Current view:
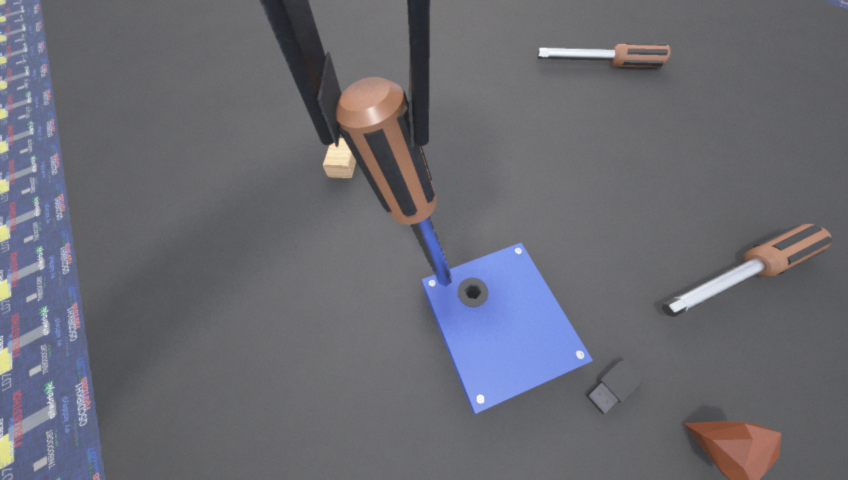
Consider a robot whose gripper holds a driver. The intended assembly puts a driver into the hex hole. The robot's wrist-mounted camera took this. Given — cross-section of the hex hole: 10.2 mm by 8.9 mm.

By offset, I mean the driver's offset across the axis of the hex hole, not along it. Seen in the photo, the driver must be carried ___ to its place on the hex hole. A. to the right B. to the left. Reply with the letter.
A
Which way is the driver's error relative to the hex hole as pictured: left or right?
Left
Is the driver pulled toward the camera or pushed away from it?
pushed
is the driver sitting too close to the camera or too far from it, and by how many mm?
too far from the camera, 3.1 mm
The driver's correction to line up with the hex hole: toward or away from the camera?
Toward
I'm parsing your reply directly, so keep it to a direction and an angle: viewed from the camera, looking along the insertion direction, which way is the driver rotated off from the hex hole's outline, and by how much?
clockwise 20°
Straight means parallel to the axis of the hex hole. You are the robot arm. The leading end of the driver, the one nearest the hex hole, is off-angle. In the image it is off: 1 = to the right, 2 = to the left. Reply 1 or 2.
1
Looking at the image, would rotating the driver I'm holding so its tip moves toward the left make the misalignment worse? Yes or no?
No
